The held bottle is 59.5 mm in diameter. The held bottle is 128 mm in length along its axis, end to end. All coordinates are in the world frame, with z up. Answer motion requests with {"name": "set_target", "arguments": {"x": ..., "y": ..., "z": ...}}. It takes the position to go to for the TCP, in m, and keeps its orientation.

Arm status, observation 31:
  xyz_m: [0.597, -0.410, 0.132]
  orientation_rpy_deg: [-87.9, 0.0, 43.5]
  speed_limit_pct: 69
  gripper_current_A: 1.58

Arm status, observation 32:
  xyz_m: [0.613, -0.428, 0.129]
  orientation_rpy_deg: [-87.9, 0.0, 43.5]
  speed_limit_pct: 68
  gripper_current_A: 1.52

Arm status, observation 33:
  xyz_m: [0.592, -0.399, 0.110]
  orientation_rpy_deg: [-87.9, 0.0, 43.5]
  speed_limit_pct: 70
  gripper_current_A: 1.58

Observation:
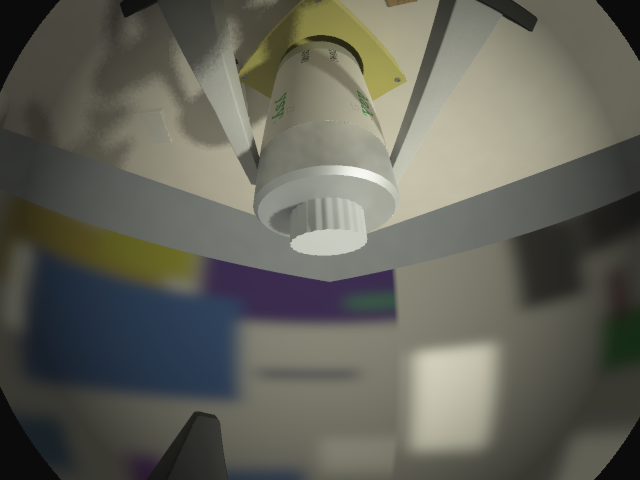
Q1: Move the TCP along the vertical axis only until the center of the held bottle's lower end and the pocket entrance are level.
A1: {"name": "set_target", "arguments": {"x": 0.592, "y": -0.399, "z": 0.107}}
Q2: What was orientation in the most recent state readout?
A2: [-87.9, 0.0, 43.5]
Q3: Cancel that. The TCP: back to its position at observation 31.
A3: {"name": "set_target", "arguments": {"x": 0.597, "y": -0.410, "z": 0.132}}
